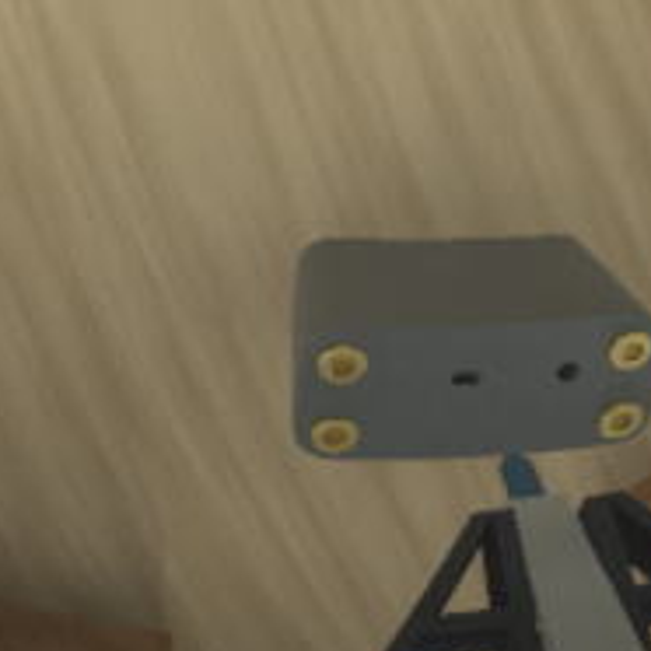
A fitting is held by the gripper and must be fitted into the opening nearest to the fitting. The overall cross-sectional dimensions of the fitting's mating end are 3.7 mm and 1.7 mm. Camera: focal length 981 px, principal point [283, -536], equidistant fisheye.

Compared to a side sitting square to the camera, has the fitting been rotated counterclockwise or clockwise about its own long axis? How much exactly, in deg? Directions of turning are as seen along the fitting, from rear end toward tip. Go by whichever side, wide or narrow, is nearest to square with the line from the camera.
Unclear from this view: probably between 30° clockwise and 9° counterclockwise. I'd look again from closer, or from another side.

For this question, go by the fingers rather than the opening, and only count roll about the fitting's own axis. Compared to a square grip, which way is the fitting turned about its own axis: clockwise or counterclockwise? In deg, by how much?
Can't tell exactly from this view: somewhere between 23° clockwise and 15° counterclockwise. A closer look or another angle would help.

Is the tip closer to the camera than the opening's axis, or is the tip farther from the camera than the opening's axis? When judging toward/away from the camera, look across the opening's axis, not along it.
closer

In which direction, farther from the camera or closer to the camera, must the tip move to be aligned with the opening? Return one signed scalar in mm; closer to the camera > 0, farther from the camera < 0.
-4.1

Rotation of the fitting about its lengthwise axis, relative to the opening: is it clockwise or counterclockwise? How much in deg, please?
Can't tell exactly from this view: somewhere between 2° clockwise and 36° counterclockwise. I'd look again from closer, or from another side.
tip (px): [512, 458]
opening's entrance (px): [466, 378]
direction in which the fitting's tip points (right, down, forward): [0.02, 0.41, 0.91]
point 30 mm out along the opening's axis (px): [511, 487]
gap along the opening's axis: 29.8 mm
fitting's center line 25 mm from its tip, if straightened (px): [570, 583]
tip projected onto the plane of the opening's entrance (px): [466, 353]
